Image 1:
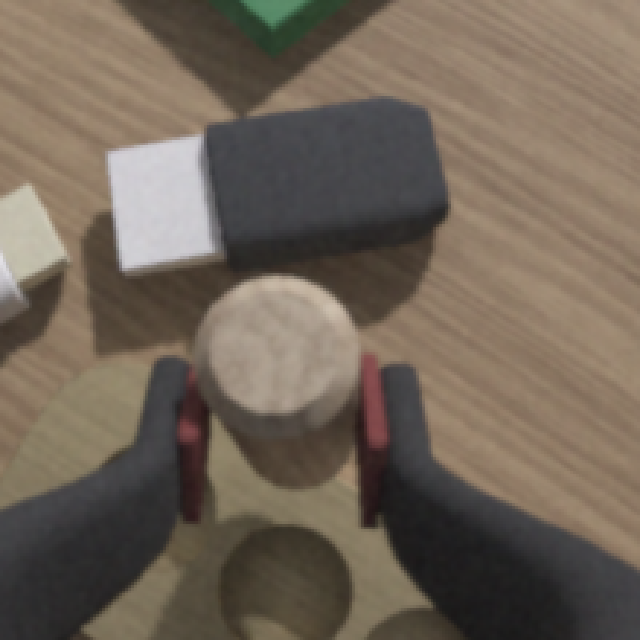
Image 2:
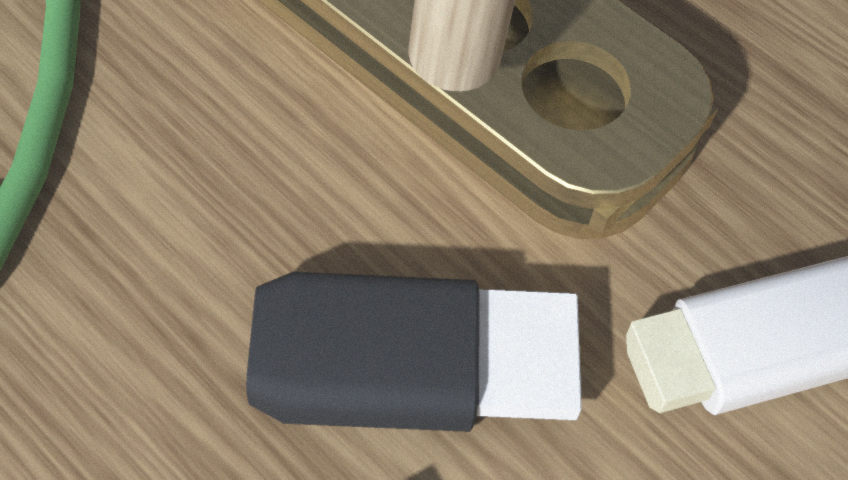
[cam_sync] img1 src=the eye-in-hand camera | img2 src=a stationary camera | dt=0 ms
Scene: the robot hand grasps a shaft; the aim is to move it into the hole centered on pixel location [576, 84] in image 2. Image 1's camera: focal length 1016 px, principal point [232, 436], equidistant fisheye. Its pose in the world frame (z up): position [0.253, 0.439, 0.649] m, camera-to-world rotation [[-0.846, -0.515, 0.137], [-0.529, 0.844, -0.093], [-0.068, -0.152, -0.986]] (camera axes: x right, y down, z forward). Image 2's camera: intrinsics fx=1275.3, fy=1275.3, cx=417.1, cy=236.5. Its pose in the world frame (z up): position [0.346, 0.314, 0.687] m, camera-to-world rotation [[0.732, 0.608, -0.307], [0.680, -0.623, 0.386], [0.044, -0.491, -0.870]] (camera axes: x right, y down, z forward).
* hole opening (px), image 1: [150, 507]
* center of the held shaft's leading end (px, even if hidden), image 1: [298, 434]
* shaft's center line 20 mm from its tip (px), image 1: [289, 405]
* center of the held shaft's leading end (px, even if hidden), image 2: [453, 59]
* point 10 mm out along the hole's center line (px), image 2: [584, 50]
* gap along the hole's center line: 12.4 mm
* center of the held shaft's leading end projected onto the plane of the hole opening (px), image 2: [448, 101]
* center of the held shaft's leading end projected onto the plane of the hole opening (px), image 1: [298, 447]

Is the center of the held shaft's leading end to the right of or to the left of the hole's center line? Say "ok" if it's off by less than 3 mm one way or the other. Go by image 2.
left

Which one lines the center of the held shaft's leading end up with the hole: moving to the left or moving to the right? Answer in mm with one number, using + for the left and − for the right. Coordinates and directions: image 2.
-22.1

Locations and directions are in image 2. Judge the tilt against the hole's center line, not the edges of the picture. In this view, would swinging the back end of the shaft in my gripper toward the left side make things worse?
No

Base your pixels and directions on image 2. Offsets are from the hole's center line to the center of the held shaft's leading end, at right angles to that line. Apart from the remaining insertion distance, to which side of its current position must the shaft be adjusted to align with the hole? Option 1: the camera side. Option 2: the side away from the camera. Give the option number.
2

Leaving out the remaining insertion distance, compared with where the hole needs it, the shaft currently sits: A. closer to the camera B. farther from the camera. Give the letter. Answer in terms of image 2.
A

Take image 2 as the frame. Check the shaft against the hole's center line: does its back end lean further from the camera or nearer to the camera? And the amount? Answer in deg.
1° nearer

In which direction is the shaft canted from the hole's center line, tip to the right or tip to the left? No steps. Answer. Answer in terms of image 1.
right

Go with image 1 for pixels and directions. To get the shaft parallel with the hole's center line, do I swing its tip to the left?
yes
